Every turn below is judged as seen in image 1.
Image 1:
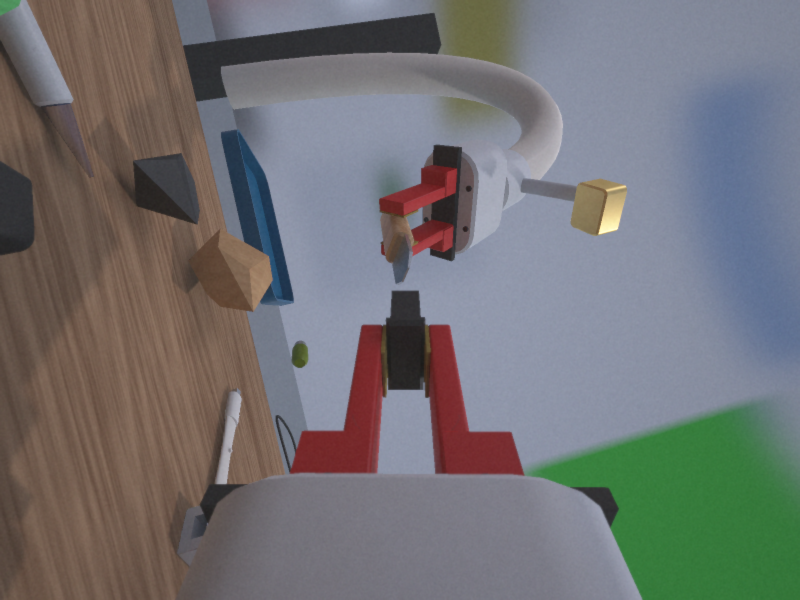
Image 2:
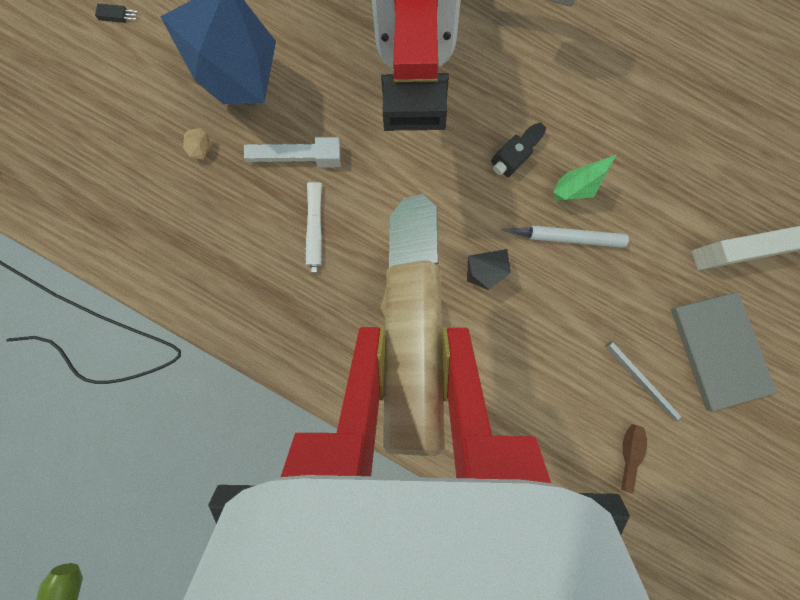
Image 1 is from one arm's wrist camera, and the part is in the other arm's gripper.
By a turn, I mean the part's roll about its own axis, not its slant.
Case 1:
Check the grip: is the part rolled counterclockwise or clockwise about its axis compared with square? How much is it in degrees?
Clockwise, 22 degrees

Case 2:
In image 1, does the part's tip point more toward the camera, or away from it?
Toward
